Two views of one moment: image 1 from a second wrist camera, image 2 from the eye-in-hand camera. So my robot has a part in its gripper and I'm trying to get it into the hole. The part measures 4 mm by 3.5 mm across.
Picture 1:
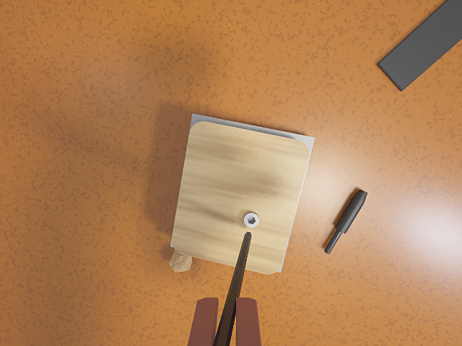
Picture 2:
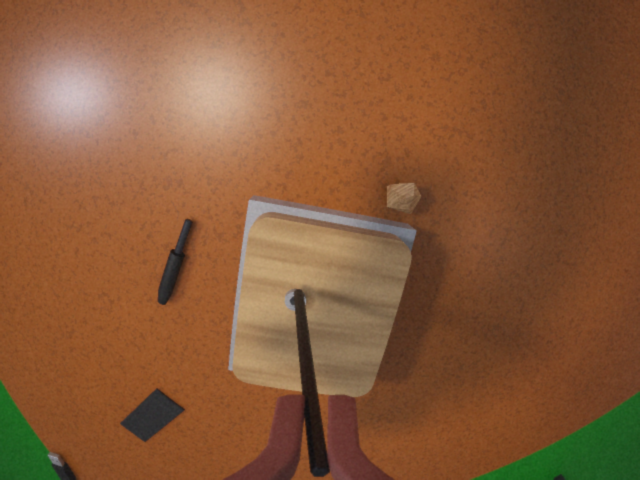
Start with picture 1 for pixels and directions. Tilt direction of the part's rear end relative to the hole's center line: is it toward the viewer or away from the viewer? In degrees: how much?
2° toward
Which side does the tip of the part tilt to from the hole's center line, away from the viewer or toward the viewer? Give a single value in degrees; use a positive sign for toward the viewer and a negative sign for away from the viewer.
-2
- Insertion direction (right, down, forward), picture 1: [0.10, -0.15, 0.98]
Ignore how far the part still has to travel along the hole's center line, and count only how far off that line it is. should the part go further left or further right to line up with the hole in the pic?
further right
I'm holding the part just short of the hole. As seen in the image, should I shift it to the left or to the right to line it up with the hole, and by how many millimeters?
To the right, 1.3 mm
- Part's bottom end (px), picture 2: (298, 292)
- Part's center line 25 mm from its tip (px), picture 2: (302, 326)
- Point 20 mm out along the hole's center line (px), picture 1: (250, 234)
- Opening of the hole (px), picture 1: (251, 220)
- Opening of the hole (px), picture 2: (295, 301)
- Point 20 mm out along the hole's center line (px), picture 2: (294, 325)
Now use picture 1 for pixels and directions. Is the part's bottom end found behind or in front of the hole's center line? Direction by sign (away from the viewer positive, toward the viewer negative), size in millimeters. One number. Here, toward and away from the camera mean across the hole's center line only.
+6.4
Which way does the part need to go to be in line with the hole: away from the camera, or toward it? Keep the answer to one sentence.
It needs to go toward the camera.
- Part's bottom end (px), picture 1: (248, 234)
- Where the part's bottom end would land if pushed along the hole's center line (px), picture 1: (248, 230)
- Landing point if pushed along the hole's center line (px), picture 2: (298, 287)
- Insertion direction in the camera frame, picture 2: [-0.05, -0.24, 0.97]
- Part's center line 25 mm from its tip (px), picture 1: (243, 254)
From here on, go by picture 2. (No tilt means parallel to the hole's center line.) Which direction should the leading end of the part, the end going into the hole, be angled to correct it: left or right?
right
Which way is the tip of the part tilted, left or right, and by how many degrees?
Left, 3 degrees
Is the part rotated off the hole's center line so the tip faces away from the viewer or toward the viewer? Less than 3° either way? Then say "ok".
ok
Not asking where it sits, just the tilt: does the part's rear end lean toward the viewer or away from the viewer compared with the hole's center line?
Away
